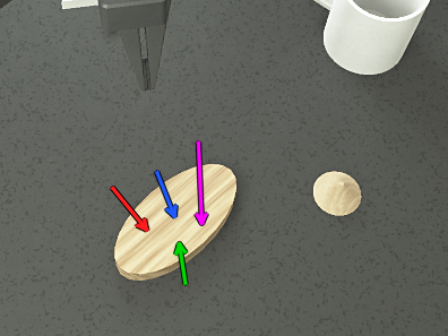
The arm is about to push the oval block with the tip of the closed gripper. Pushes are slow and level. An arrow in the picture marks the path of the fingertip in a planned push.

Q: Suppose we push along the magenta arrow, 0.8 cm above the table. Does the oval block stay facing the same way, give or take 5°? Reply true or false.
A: false

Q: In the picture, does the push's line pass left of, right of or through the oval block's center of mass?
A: Right of it

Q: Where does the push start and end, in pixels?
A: From [198, 142] to [201, 223]
